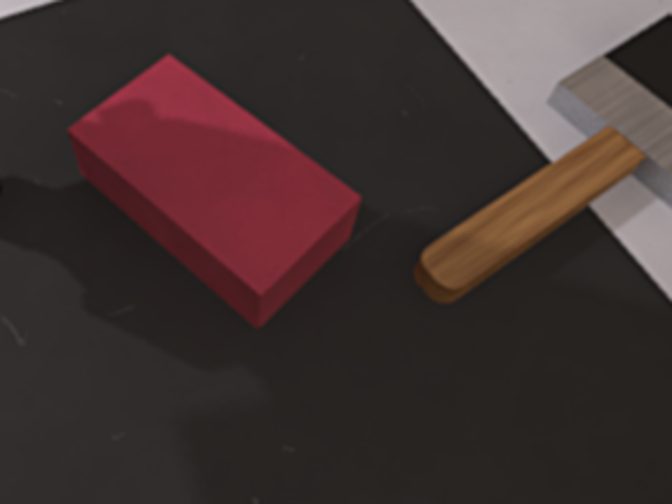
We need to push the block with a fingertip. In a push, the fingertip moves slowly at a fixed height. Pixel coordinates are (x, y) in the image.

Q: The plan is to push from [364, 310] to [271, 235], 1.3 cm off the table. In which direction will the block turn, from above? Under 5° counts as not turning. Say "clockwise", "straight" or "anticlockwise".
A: straight
